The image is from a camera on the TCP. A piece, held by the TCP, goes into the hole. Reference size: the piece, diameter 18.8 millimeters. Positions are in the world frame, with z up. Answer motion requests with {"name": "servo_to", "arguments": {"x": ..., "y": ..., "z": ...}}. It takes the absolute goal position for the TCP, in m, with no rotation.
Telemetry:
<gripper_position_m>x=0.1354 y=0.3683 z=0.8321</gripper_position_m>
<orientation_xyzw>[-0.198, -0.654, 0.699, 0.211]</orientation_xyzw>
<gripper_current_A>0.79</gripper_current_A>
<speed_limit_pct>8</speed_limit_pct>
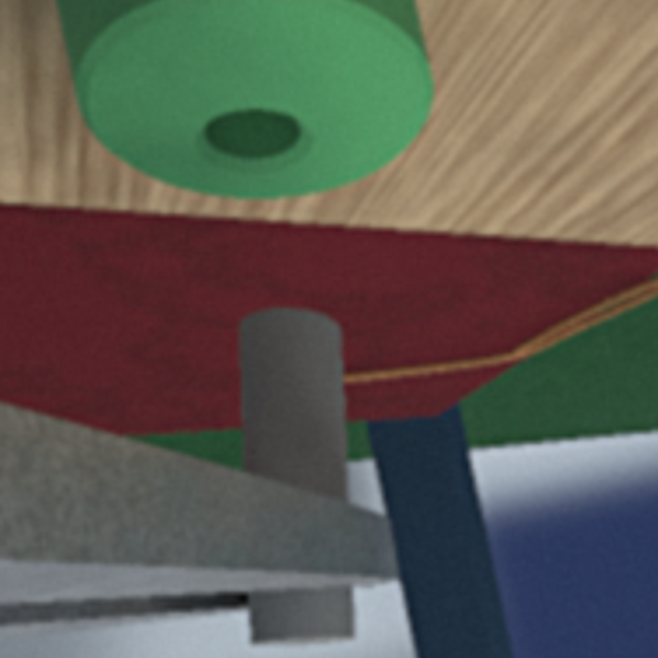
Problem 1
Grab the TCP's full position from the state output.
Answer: x=0.1354 y=0.3683 z=0.8321
